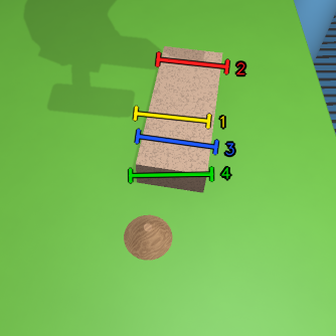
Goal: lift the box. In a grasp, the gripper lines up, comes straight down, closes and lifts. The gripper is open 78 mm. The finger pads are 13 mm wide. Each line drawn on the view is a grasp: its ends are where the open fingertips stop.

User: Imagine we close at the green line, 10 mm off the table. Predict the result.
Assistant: It's held firmly, and lifts cleanly.
